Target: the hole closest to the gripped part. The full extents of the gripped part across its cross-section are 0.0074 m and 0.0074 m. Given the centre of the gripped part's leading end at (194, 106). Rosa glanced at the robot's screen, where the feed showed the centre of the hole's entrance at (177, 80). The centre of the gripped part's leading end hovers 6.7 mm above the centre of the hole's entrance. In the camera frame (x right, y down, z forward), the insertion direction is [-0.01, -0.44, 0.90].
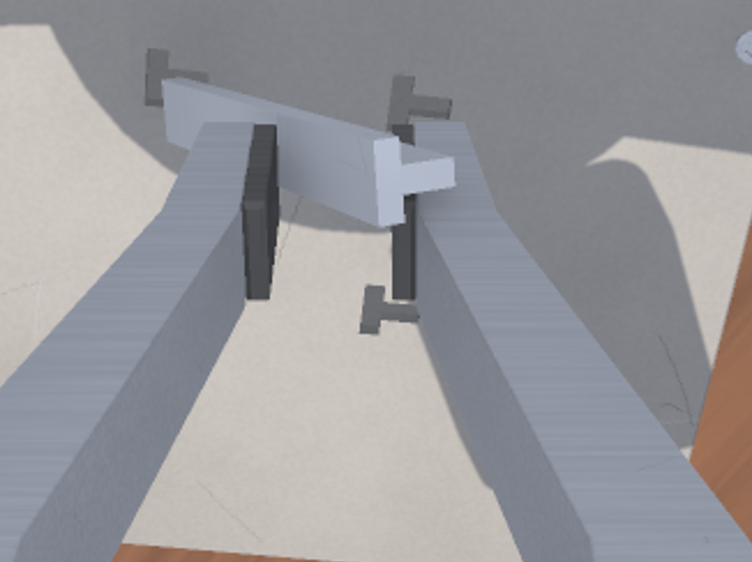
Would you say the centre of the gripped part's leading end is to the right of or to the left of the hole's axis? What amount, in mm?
2.8 mm right
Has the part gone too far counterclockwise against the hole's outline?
Yes
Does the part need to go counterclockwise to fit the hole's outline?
No
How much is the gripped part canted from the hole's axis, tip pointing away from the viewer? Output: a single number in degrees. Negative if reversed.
+24
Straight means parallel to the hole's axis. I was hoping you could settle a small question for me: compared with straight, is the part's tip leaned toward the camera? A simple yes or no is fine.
No
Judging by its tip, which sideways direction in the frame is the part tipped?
Left
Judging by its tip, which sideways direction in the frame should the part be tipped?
Right
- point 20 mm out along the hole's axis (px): (156, 150)
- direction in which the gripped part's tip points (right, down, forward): [-0.43, -0.14, 0.89]
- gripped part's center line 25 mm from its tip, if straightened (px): (169, 204)
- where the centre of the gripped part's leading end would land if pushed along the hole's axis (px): (199, 84)
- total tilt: 30 degrees
